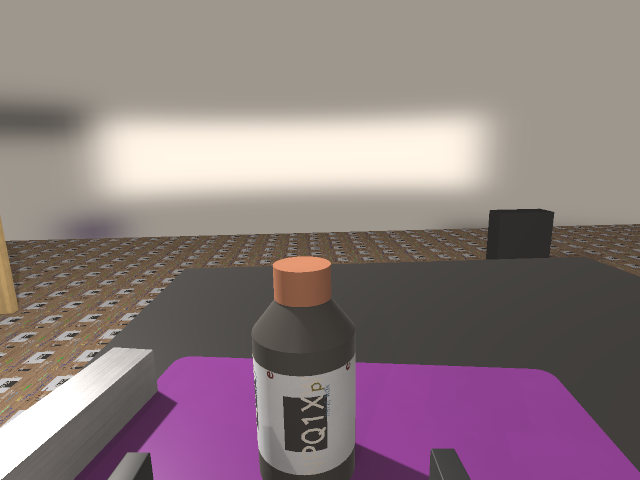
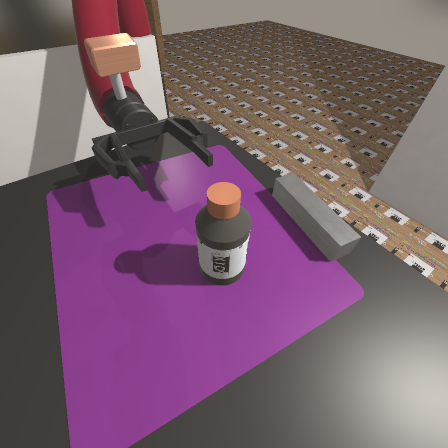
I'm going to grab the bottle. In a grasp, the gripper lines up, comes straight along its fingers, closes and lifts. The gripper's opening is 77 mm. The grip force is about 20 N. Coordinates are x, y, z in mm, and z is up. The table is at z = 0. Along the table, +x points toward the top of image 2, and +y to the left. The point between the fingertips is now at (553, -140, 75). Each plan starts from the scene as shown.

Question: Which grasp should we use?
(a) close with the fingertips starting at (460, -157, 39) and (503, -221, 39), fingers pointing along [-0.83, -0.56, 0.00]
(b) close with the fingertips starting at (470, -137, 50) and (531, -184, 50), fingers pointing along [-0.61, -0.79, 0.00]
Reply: (a)
